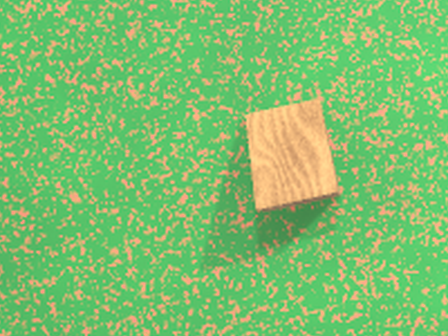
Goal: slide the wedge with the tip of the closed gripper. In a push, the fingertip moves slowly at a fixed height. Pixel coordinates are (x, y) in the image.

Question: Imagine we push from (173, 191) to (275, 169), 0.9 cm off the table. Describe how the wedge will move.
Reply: It slides along with almost no turn.
